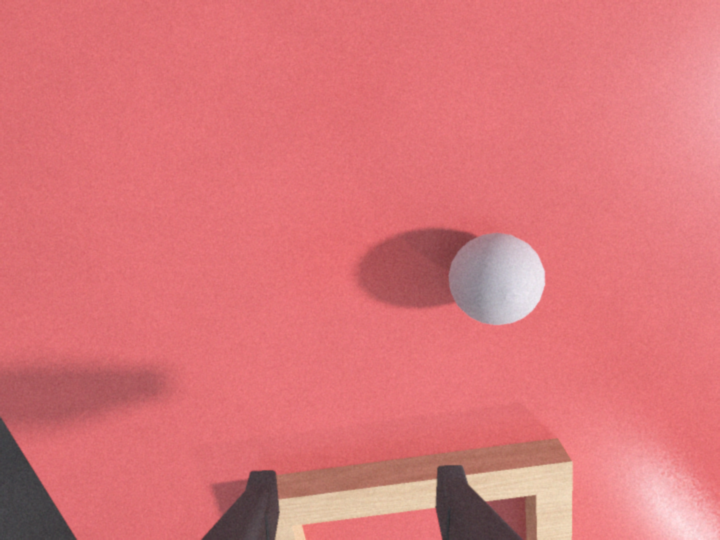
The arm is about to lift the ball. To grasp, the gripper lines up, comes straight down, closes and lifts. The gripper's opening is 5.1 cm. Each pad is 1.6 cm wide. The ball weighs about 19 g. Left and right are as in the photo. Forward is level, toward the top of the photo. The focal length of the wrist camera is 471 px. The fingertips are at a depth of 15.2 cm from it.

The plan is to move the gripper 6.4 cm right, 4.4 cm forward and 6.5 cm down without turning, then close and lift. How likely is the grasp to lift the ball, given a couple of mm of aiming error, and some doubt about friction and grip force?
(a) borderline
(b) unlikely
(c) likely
c
